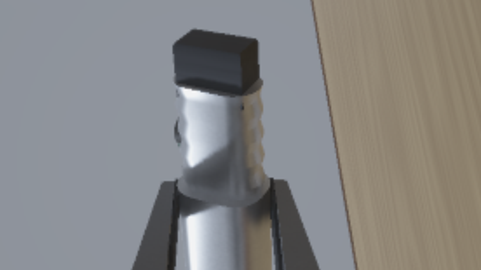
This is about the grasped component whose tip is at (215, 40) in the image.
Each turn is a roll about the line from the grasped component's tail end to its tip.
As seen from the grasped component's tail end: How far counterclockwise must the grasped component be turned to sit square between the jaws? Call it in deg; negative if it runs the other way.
-28
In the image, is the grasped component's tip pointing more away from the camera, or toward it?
toward
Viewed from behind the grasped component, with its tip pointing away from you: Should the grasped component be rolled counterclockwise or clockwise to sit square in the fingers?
clockwise
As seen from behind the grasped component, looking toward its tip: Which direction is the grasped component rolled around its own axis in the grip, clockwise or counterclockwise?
counterclockwise
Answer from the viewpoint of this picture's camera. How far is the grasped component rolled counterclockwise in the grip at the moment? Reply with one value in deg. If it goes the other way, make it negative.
-28
